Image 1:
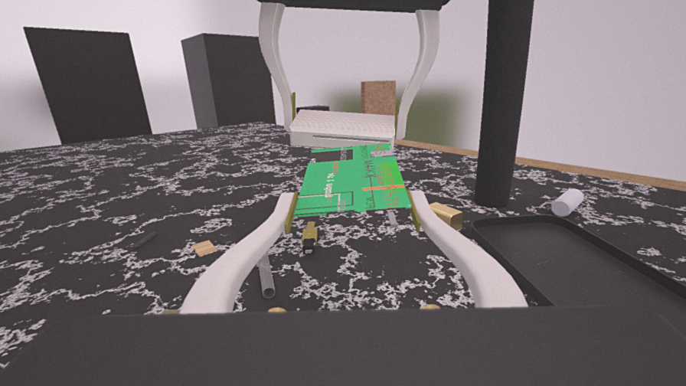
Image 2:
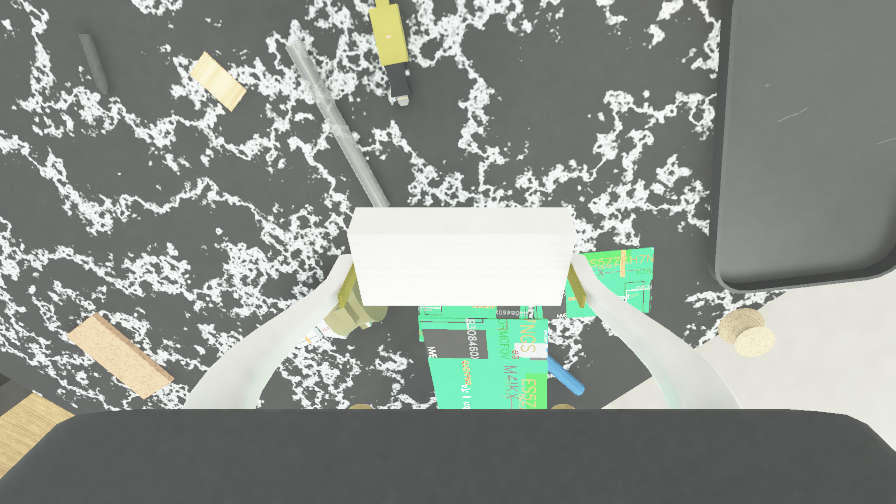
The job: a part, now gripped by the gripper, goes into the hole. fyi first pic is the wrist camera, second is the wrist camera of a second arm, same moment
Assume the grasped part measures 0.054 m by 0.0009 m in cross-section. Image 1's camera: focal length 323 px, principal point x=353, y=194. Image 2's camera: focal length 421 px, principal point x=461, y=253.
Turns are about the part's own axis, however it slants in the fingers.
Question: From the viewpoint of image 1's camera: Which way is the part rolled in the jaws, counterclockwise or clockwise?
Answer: counterclockwise
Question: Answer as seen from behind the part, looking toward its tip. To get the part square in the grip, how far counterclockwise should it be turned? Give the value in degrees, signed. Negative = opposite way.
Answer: -4
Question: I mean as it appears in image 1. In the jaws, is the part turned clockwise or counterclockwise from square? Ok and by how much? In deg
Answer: counterclockwise, 4°
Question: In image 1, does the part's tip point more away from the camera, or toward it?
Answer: away
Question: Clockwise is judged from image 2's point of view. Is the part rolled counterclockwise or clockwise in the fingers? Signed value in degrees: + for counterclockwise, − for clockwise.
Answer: -4
